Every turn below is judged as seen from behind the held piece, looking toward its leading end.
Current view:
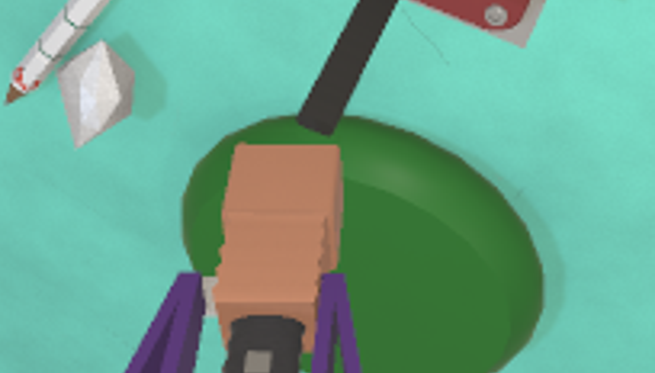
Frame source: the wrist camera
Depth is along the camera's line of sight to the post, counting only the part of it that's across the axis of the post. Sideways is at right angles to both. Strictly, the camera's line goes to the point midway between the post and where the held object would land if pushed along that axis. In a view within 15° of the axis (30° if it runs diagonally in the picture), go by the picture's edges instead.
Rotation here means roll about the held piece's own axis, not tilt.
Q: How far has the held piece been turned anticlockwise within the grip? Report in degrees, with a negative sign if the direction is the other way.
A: 0
